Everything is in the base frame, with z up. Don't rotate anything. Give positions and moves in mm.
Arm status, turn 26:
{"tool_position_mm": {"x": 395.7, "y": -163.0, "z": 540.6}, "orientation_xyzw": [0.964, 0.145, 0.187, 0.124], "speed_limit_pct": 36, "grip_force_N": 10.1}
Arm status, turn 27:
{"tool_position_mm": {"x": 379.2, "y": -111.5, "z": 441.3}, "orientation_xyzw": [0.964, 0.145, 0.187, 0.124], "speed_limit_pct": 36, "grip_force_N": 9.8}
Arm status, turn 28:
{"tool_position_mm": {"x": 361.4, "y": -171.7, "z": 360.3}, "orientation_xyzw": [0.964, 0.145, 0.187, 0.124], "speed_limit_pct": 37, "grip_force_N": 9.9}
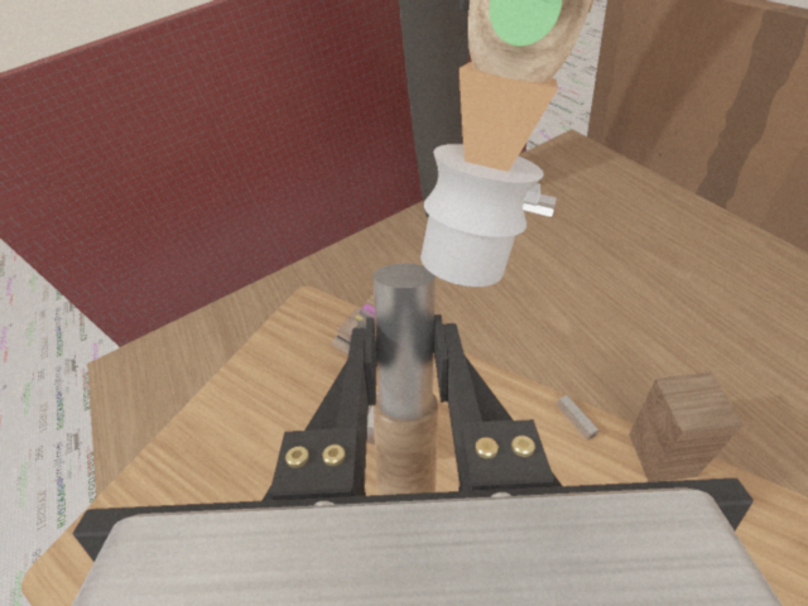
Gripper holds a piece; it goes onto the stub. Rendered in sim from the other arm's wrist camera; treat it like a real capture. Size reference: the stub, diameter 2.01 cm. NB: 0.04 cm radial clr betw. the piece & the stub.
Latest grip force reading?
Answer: 9.9 N

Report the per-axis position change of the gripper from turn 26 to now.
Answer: {"x": -34.3, "y": -8.7, "z": -180.3}

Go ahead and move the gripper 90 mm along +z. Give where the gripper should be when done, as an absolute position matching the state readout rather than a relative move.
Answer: {"x": 361.4, "y": -171.7, "z": 450.3}
